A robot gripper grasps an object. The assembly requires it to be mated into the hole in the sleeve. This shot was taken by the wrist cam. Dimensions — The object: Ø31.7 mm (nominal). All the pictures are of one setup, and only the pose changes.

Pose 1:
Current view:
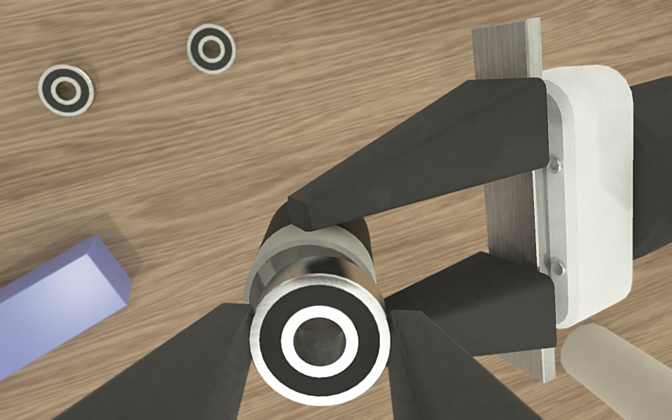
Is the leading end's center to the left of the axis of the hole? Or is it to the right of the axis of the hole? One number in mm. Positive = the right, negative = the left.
+3.3
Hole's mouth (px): (310, 302)

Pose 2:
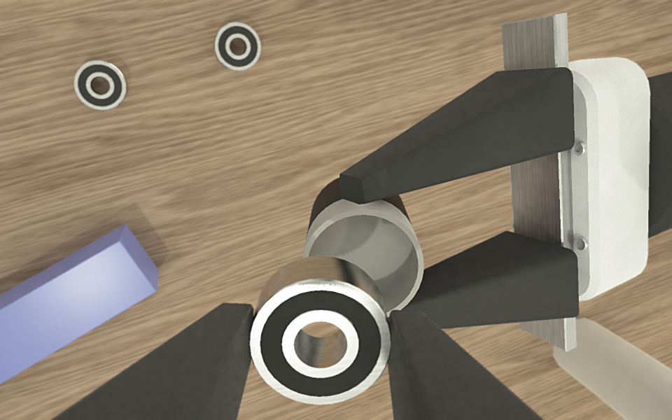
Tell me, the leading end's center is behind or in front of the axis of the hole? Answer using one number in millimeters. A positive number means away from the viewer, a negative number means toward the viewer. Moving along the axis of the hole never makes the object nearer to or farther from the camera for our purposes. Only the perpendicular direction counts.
+2.2
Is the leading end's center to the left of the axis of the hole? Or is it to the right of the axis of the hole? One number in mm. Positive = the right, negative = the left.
-11.2
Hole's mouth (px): (362, 267)

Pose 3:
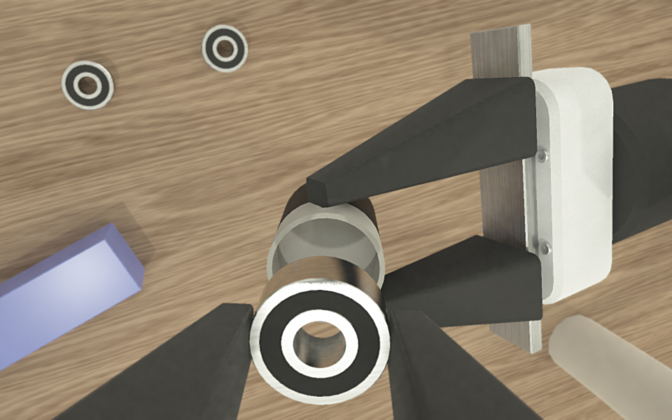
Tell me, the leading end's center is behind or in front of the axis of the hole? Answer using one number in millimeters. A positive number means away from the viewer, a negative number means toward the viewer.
+0.1
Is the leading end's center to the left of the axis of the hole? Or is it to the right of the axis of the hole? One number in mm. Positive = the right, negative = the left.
0.0
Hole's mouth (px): (325, 269)

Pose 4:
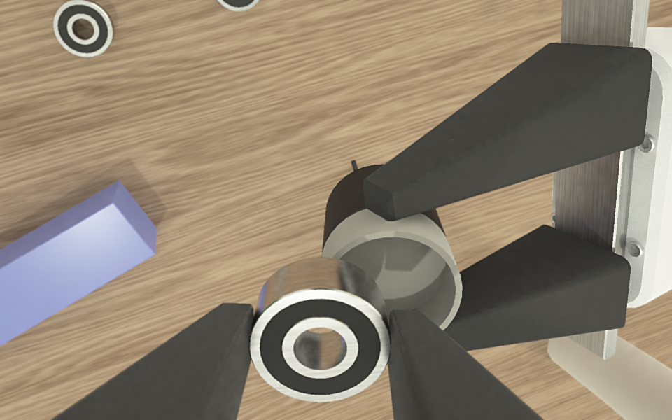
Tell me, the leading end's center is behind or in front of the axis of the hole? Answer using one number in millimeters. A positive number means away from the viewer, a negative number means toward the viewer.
+2.9
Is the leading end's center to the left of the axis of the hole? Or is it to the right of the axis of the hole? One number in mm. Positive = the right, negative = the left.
-17.1
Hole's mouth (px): (390, 294)
